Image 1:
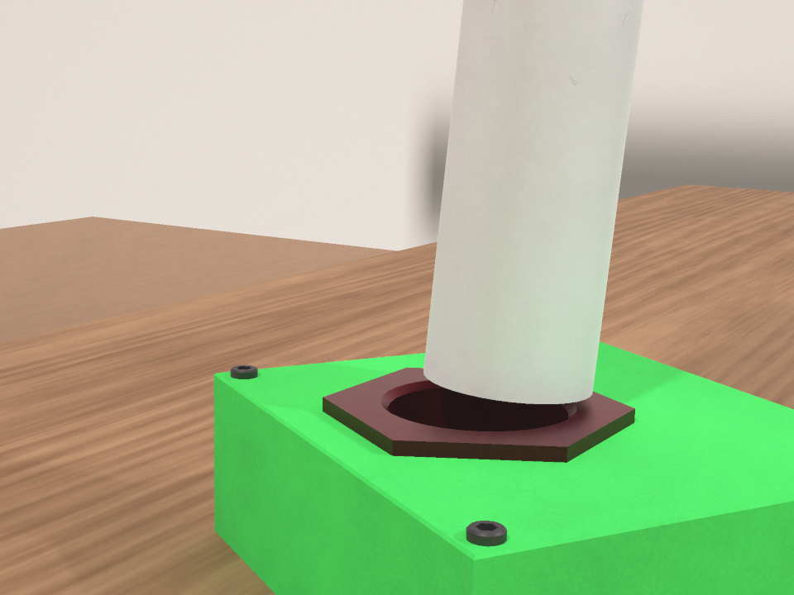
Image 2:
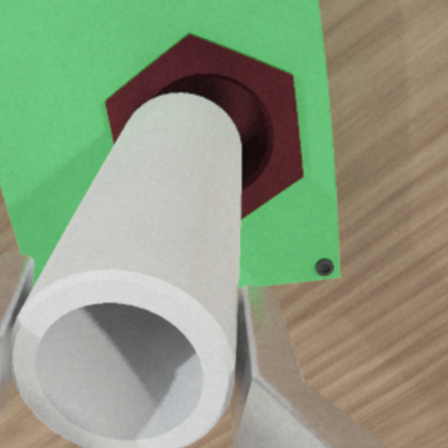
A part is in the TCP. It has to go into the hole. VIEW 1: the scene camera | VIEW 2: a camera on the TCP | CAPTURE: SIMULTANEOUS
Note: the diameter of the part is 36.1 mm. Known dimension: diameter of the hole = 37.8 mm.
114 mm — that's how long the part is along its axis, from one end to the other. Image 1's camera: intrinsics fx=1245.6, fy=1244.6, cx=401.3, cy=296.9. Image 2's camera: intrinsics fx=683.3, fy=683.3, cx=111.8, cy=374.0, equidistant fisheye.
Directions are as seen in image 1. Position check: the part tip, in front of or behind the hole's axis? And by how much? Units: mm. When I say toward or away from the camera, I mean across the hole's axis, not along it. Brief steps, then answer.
Image 1: tip at x=507, y=381, hole at x=478, y=402
Image 2: tip at x=181, y=151, hole at x=206, y=138
Let g be the gap along the axis, d the offset away from image 1's camera, and s the offset to the right in image 1
s ≈ 6.0 mm
In image 1 it looks 4.9 mm out along the axis: 0.96 g + 0.27 d = 4.9
In image 2 it looks 3.1 mm out along the axis: 0.29 g + 0.84 d - 0.47 s = 3.1
Solving: g = 3.5 mm, d = 5.9 mm
=> behind, 5.9 mm
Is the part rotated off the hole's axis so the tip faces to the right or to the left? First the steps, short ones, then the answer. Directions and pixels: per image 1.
Tip at x=507, y=381
50 mm back along its center line: x=535, y=146
If it were straight, that would be at x=517, y=145
The difference has a component of 18.5 px to the right
At about 4.88 px/mm, that's 18.5 / 4.88 = 3.8 mm
Its tail end leans asin(3.8 / 50) = 4° that way, so its tip points to the left
=> left
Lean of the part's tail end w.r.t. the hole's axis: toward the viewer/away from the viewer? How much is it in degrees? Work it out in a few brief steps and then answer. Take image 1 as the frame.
If it were straight, the part would be seen about 76° from end-on
It's seen about 77° from end-on
Its tail end leans 77 - 76 = 1° away from the viewer, so its tip points toward the viewer
=> away, 1 degree
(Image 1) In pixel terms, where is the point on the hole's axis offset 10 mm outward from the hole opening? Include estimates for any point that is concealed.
x=479, y=356
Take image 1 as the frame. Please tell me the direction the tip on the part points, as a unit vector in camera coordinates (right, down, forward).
[-0.10, 0.98, 0.17]
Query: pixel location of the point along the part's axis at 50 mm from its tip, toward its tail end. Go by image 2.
x=163, y=215
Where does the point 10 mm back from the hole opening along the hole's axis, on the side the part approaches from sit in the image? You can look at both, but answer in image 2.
x=208, y=148
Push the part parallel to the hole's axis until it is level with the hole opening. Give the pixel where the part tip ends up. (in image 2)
x=181, y=147
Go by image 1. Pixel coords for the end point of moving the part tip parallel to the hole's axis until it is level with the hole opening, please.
x=506, y=396
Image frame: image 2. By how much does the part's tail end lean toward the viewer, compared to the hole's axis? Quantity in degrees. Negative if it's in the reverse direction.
1
